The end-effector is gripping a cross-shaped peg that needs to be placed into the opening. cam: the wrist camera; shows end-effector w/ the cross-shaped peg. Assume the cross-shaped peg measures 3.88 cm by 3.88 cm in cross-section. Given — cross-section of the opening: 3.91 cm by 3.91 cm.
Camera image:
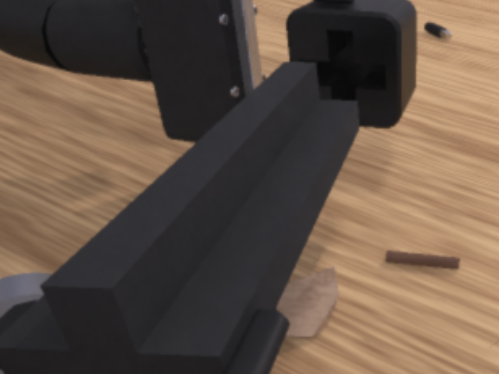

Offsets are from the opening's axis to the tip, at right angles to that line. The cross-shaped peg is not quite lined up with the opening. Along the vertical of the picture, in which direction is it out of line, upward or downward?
Downward
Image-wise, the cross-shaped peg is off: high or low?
Low
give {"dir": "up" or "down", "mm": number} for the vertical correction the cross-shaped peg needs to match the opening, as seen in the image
{"dir": "up", "mm": 2}
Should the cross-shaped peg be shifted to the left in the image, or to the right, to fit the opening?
It should be shifted to the right.
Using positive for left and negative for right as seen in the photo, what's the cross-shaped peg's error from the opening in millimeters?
+1 mm
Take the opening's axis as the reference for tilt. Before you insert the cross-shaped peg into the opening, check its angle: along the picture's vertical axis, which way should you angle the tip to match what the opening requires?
Down
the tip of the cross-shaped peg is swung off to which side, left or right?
left
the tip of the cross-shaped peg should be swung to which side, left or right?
right
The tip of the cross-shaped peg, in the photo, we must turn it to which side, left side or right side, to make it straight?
right
